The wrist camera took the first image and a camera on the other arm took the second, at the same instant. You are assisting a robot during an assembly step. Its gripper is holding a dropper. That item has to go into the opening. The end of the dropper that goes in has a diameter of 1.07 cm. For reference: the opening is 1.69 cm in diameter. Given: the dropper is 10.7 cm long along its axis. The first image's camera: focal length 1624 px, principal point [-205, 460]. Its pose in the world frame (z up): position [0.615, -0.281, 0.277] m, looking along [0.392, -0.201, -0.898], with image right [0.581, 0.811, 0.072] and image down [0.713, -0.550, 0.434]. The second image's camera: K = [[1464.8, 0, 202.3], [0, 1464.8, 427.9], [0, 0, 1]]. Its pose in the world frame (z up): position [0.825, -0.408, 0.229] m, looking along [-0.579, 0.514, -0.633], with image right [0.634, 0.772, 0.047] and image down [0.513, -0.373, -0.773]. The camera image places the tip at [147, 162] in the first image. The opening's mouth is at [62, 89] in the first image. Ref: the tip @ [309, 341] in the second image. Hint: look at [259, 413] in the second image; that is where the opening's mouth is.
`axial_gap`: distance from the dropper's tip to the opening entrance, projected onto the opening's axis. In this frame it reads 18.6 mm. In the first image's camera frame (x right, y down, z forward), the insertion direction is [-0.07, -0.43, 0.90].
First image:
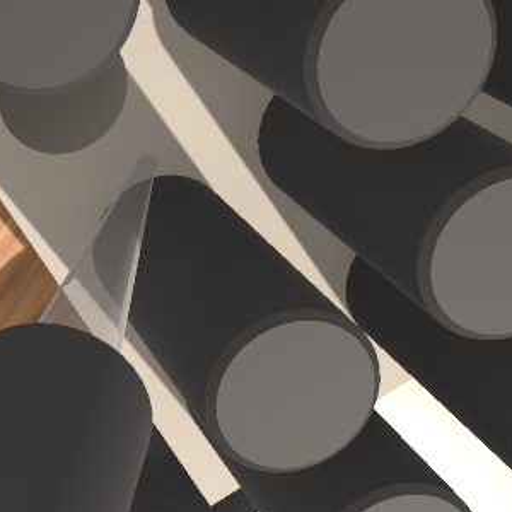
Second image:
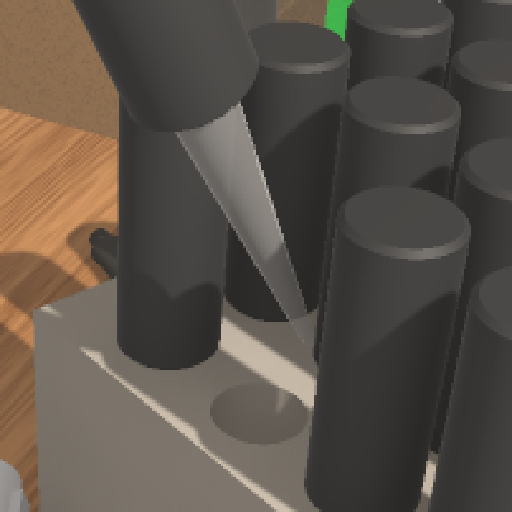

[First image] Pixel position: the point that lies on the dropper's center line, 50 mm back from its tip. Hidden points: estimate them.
[62, 380]
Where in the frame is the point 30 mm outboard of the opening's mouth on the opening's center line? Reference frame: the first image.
[121, 150]
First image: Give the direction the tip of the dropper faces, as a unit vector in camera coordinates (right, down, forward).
[0.33, -0.56, 0.76]
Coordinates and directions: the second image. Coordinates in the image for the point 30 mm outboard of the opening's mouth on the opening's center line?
[272, 267]
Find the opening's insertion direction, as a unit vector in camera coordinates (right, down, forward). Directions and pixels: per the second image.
[-0.05, 0.77, 0.63]
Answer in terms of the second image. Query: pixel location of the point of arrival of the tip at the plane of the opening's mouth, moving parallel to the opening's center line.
[299, 429]
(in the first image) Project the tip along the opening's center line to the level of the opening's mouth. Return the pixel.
[109, 123]
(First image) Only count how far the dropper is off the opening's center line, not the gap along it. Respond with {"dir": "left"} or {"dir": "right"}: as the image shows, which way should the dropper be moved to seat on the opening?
{"dir": "left"}
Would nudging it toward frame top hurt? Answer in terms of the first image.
No
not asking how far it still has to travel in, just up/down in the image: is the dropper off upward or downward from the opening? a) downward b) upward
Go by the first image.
a
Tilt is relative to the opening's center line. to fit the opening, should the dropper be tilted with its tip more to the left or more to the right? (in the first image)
left
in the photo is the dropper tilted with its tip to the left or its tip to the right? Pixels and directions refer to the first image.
right
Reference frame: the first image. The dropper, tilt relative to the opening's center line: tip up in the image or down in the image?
Up
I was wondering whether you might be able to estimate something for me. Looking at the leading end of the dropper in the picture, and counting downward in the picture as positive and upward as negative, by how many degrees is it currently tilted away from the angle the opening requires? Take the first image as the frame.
-9.9°
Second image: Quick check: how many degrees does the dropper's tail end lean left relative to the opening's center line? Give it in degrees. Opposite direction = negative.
21.1
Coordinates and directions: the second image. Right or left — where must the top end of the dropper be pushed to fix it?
It must be pushed to the right.
